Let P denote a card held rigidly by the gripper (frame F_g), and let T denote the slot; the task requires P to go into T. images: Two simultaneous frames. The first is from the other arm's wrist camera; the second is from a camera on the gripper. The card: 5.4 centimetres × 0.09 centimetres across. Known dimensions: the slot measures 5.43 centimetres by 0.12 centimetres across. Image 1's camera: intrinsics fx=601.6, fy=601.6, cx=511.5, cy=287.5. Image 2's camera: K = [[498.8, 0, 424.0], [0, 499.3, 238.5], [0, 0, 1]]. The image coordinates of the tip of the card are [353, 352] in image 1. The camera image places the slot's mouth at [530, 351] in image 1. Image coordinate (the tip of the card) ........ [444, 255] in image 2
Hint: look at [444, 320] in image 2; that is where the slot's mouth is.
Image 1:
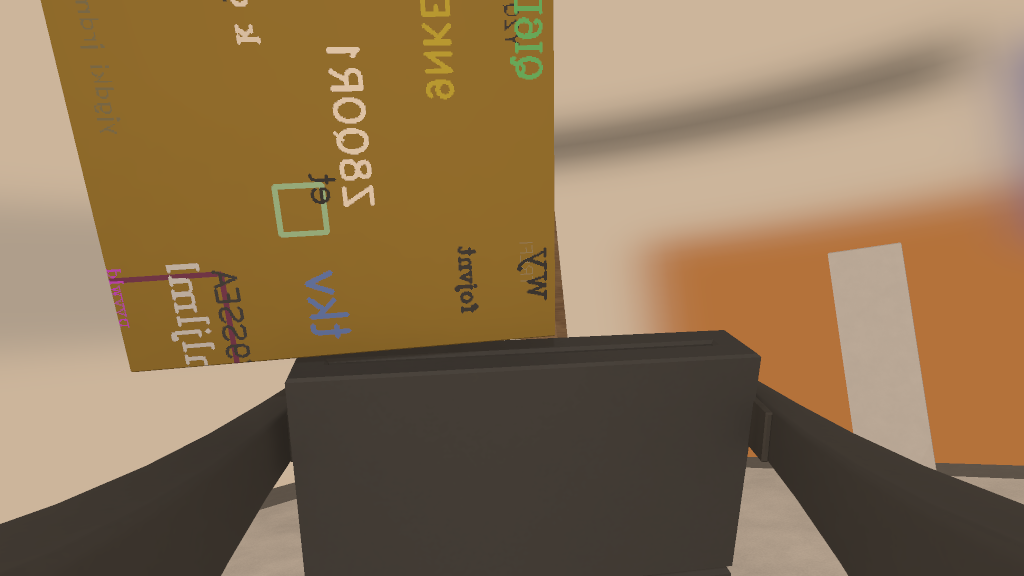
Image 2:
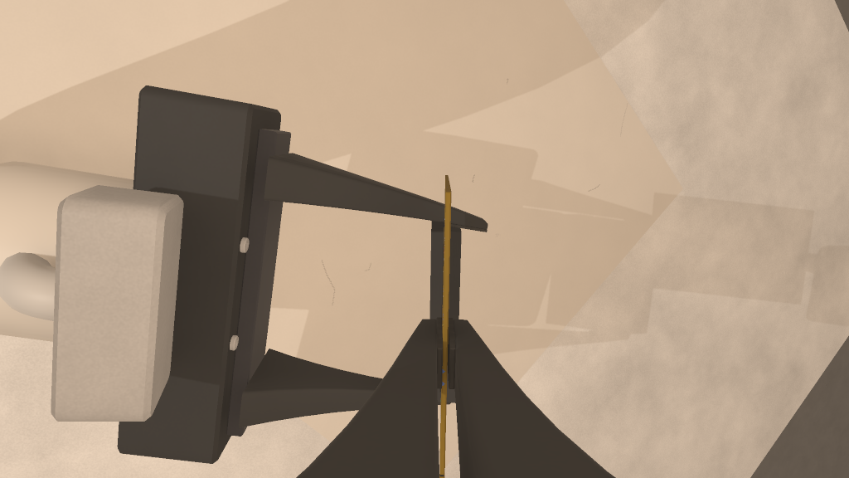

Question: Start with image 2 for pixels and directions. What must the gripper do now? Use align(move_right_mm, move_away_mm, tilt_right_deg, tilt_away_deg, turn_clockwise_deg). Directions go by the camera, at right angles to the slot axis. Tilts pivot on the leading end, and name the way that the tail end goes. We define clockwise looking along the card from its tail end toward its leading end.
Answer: align(-1.6, 23.7, 1, 2, 0)
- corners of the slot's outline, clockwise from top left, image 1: [337, 359], [704, 341], [708, 344], [336, 363]
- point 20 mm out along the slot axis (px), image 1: [533, 208]
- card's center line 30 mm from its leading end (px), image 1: [326, 115]
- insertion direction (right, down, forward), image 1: [-0.01, 0.96, 0.28]
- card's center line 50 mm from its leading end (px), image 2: [444, 295]
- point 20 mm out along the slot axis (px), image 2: [445, 343]
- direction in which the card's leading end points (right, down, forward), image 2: [0.04, -0.16, 0.99]
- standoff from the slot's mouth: 1.3 mm
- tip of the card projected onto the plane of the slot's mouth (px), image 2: [444, 254]
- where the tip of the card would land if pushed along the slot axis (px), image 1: [354, 361]
